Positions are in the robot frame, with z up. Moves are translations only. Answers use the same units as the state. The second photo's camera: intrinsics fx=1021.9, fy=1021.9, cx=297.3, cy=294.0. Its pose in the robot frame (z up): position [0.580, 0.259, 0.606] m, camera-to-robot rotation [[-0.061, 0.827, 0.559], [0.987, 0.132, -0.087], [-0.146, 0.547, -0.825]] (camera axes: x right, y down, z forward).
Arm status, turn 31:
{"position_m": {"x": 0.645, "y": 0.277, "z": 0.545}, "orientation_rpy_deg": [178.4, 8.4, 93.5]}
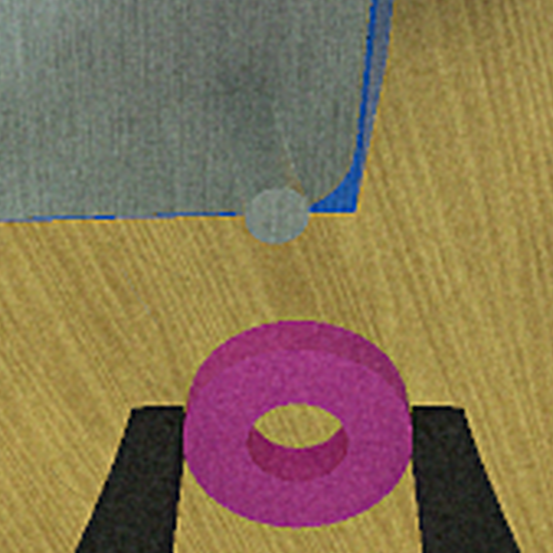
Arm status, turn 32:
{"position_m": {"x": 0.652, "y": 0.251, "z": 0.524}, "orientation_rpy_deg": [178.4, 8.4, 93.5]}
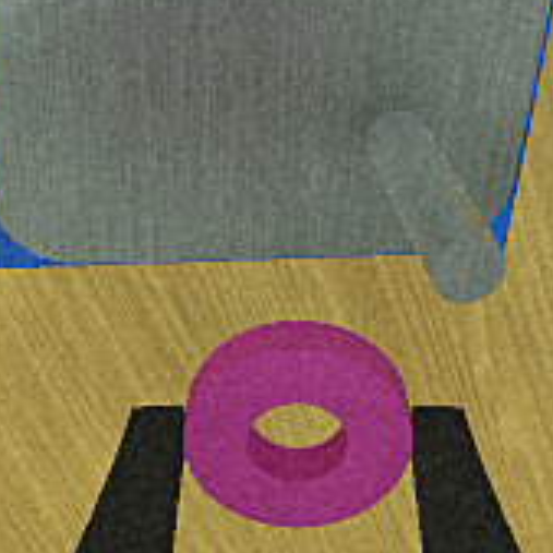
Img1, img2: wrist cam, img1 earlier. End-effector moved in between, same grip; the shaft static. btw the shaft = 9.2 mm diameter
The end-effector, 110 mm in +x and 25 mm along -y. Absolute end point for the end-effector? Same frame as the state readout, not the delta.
{"x": 0.762, "y": 0.226, "z": 0.524}

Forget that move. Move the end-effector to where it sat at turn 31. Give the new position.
{"x": 0.645, "y": 0.277, "z": 0.545}
